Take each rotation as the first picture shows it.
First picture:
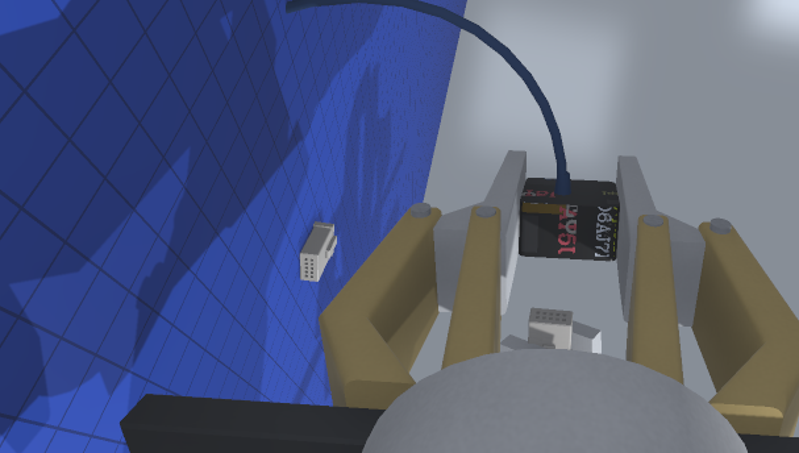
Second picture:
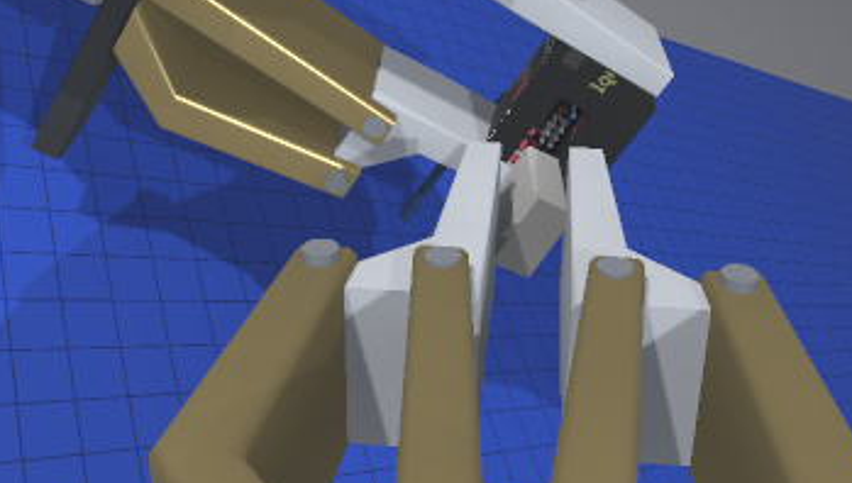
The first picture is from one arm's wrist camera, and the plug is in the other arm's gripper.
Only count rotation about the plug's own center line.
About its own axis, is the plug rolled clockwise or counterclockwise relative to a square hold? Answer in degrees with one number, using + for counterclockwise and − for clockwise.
+29
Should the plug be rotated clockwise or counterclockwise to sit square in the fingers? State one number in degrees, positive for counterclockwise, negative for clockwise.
-29
